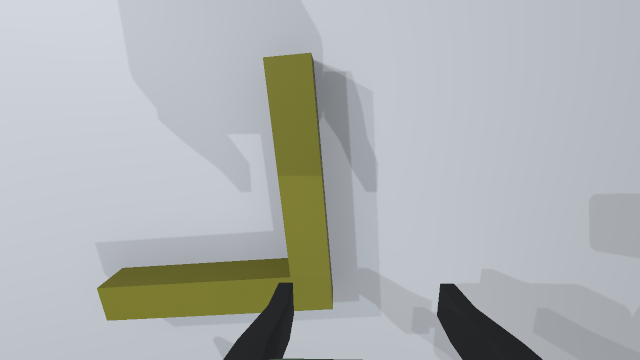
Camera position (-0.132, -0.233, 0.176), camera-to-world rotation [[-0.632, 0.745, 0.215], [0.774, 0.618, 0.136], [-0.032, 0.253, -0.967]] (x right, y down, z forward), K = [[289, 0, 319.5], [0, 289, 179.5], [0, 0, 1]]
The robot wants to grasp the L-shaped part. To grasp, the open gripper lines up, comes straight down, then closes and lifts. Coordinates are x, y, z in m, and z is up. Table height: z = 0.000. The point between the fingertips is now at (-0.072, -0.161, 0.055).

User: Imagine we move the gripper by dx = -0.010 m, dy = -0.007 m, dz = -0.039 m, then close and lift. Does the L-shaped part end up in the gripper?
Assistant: No

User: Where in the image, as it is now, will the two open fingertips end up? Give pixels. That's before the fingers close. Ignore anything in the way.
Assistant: (301, 239) and (418, 240)

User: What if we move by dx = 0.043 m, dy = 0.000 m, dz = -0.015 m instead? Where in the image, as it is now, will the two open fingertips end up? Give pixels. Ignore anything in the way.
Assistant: (250, 332) and (373, 333)
